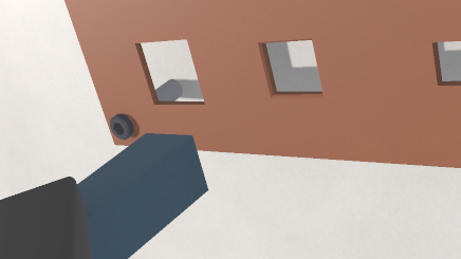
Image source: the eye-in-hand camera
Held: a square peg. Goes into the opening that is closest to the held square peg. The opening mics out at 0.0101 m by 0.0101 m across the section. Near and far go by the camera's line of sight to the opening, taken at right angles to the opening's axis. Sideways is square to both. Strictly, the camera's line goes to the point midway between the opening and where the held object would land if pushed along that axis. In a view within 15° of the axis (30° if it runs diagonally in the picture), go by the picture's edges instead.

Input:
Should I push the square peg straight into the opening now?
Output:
Yes. It's lined up and straight, so slide it straight in.

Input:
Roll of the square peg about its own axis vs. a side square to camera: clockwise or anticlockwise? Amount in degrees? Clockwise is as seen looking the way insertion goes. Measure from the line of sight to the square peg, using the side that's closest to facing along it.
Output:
clockwise, 32°
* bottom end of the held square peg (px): (176, 161)
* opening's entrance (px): (290, 69)
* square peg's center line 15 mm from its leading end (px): (114, 211)
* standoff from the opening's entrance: 33 mm
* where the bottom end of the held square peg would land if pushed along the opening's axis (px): (290, 70)
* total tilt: 0°
